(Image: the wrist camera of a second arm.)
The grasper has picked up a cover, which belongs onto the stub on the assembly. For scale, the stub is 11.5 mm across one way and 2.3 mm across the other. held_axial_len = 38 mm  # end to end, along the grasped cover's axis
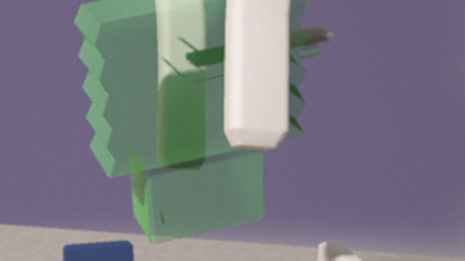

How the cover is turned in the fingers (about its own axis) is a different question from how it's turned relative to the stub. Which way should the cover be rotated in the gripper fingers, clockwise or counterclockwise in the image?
Counterclockwise
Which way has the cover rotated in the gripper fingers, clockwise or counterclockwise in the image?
Clockwise
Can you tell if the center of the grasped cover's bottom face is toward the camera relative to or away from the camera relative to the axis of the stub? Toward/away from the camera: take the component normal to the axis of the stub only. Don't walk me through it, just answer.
Away
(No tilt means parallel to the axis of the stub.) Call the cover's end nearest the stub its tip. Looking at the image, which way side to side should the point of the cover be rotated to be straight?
Left
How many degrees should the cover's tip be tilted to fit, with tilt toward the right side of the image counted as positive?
-3°
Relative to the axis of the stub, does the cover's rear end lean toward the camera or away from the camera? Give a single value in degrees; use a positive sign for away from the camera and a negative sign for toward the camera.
-21
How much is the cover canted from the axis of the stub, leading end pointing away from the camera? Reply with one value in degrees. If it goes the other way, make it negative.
21
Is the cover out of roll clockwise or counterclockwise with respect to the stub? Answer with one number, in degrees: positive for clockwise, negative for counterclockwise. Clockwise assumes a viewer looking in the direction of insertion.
1
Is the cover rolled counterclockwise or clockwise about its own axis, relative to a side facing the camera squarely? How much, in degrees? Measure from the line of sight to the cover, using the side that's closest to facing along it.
Counterclockwise, 20°
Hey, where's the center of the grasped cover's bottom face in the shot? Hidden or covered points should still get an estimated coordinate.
(198, 216)
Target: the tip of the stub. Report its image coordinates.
(98, 242)
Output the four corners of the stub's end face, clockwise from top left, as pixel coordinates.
(66, 244), (127, 239), (129, 241), (68, 245)
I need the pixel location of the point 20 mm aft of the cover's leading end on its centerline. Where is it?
(192, 107)
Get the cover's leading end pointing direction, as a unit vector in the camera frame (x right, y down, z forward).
[0.13, 0.87, 0.48]
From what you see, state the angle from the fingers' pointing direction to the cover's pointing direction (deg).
35°
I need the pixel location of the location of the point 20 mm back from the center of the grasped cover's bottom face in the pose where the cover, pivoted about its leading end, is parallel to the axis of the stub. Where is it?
(197, 97)
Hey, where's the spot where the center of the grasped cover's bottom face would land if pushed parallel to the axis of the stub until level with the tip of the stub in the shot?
(198, 236)
